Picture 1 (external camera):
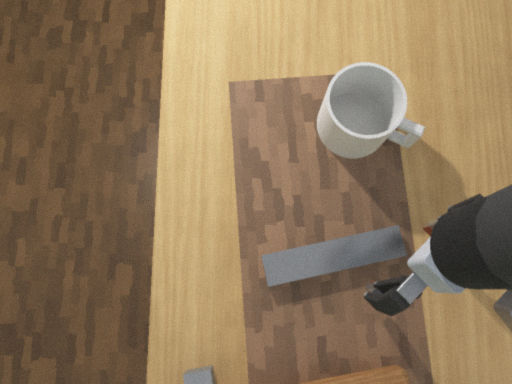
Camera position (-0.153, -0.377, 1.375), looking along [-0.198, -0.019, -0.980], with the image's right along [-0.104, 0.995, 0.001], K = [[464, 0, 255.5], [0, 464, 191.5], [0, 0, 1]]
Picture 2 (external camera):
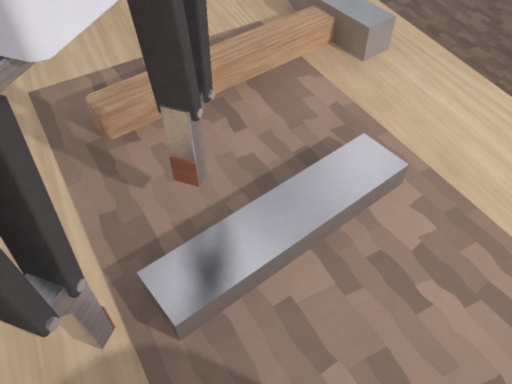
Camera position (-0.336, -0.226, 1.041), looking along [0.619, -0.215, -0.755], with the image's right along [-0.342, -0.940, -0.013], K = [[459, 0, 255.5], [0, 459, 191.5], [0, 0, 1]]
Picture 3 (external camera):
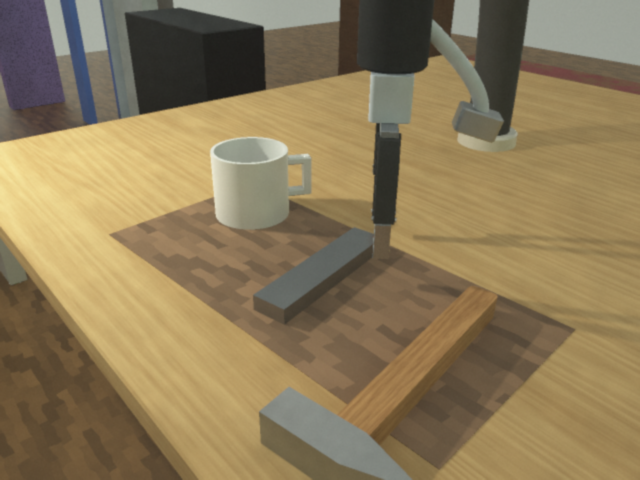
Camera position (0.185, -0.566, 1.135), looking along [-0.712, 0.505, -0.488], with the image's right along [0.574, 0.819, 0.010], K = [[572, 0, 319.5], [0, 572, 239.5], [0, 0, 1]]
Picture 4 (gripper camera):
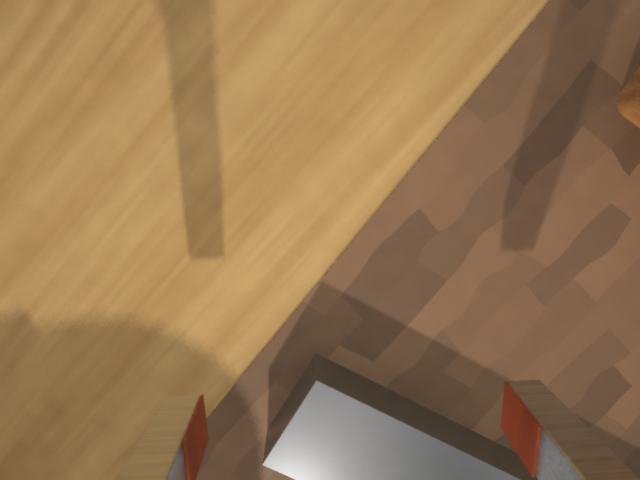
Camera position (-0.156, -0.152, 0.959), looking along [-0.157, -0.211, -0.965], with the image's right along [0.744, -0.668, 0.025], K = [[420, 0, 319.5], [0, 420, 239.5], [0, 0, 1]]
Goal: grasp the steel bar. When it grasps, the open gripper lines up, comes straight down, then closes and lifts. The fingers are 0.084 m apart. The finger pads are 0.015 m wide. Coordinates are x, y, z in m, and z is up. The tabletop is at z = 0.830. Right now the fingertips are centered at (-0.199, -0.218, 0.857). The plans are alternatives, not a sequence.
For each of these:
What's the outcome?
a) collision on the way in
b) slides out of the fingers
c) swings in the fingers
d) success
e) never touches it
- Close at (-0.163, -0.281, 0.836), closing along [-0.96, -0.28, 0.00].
a
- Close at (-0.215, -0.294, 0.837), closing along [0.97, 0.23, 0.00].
d
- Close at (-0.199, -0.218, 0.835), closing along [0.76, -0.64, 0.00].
b
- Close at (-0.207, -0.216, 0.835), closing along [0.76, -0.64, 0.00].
b
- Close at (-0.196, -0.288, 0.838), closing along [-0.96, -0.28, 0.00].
d
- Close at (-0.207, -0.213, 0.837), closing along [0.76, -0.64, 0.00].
b
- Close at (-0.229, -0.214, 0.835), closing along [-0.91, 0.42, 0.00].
b
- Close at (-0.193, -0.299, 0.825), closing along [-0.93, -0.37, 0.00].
a
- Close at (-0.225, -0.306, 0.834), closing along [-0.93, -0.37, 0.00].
a
